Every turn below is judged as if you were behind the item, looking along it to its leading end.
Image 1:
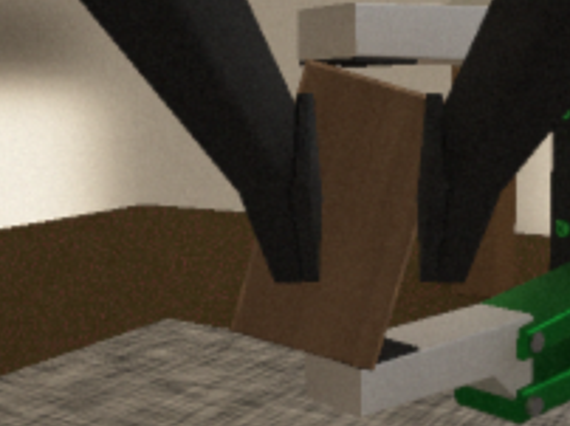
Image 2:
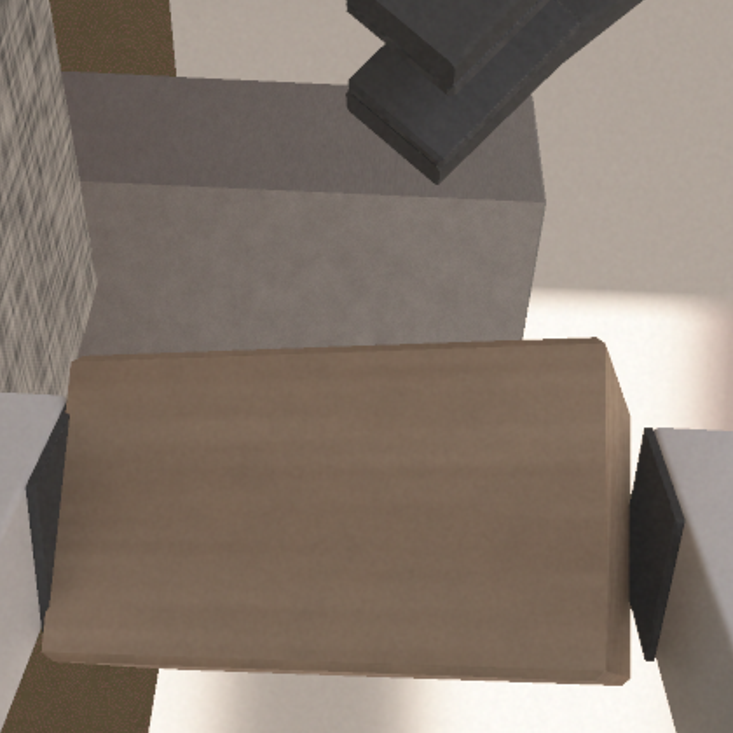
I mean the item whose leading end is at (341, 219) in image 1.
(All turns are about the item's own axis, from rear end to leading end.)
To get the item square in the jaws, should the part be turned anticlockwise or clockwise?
clockwise
